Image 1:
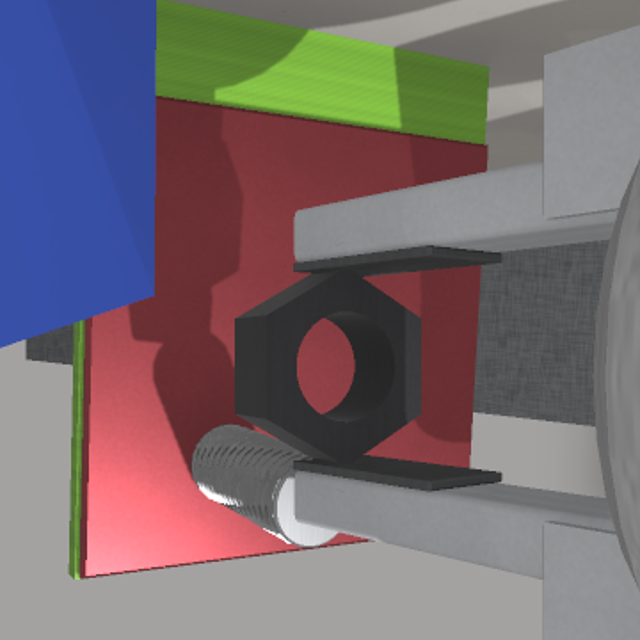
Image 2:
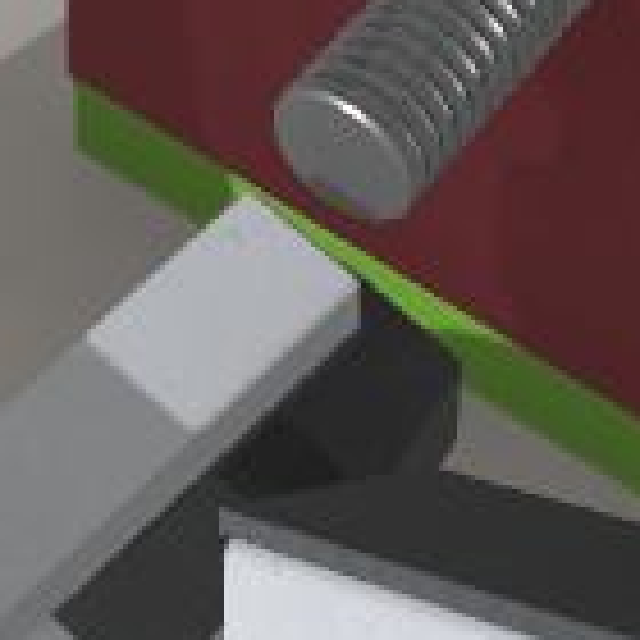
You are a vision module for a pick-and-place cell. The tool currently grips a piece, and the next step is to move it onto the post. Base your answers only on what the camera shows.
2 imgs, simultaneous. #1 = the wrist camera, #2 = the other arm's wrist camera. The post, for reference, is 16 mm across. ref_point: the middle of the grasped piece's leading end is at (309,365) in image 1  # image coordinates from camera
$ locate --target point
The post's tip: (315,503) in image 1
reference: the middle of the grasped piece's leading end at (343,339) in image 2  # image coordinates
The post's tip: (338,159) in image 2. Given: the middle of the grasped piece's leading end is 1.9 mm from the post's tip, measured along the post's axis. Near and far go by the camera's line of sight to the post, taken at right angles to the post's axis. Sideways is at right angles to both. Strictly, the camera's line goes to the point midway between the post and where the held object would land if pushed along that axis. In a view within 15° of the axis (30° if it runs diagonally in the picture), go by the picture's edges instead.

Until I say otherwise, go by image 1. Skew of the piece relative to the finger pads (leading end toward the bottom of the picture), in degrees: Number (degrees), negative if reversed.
0
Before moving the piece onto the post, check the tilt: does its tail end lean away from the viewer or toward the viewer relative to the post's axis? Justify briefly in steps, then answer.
Leading end at (309,365)
10 mm back along its center line: (336,366)
If it were straight, that would be at (341,372)
The difference has a component of 6.4 px toward the viewer
At about 5.61 px/mm, that's 6.4 / 5.61 = 1.1 mm
Its tail end leans asin(1.1 / 10) = 6° that way, so its leading end points away from the viewer
Answer: Toward
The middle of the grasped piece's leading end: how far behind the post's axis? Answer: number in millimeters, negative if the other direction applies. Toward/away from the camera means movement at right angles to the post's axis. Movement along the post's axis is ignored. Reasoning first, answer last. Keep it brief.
Image 1: leading end at (309,365), post at (315,503)
Image 2: leading end at (343,339), post at (338,159)
Let g be the gap along the axis, d the offset away from image 1's camera, and s the offset downward in image 1
s ≈ -21.0 mm
In image 1 it looks -10.2 mm out along the axis: 0.54 g + 0.83 d + 0.1 s = -10.2
In image 2 it looks 12.3 mm out along the axis: 0.85 g + 0.03 d - 0.52 s = 12.3
Solving: g = 2.0 mm, d = -11.1 mm
Answer: -11.1
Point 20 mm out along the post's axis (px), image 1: (381,534)
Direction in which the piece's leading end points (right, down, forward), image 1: [-0.45, 0.00, 0.90]
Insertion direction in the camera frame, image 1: [-0.52, -0.09, 0.85]
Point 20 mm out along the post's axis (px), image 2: (205,305)
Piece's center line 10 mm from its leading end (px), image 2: (290,421)
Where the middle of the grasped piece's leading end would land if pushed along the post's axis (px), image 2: (355,326)
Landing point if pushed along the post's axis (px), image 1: (303,364)
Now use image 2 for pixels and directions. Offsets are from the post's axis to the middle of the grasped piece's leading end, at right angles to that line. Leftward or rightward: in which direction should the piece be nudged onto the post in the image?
Leftward
